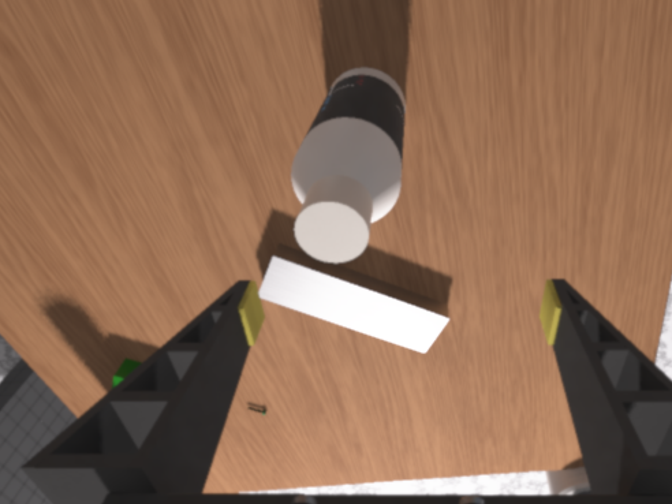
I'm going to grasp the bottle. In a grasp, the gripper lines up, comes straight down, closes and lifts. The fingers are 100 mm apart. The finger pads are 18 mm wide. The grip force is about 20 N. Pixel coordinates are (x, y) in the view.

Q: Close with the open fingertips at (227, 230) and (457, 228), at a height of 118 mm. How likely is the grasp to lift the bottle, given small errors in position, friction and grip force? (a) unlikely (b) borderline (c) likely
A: b
